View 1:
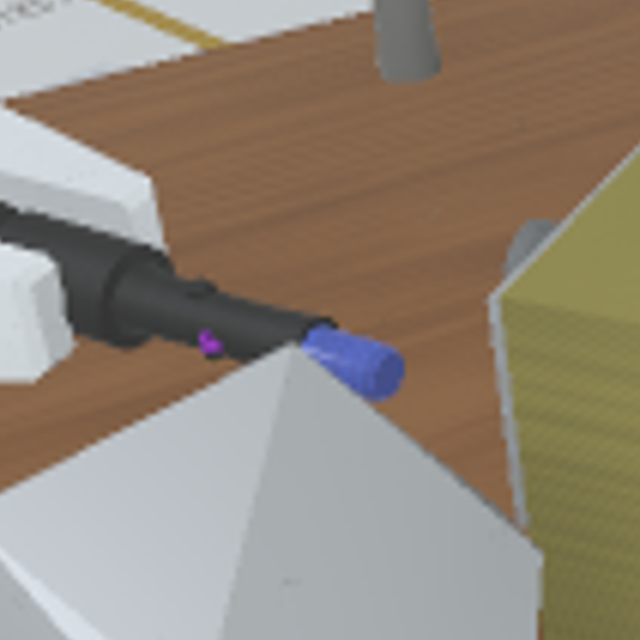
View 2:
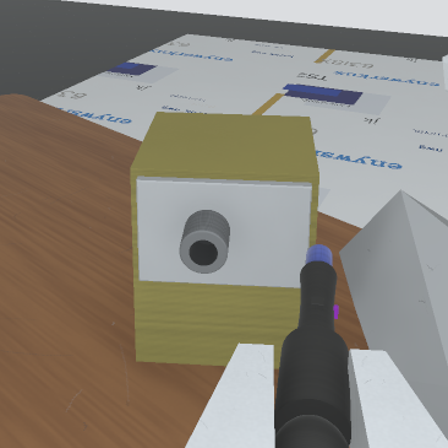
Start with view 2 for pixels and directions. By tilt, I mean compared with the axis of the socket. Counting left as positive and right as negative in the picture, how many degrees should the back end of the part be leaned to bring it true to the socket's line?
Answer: -5°
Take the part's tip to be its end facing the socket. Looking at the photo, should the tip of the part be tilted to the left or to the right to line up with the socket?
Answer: To the left.
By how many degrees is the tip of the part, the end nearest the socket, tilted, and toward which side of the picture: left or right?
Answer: 5° to the right
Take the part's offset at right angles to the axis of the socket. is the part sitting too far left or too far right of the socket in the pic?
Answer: too far right
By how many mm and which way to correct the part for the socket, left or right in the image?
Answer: 30 mm left
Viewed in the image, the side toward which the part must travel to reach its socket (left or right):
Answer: Left
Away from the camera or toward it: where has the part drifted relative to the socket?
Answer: Toward it
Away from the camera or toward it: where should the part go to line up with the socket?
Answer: Away from it
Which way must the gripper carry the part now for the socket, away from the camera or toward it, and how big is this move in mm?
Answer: Away from the camera, 2 mm.
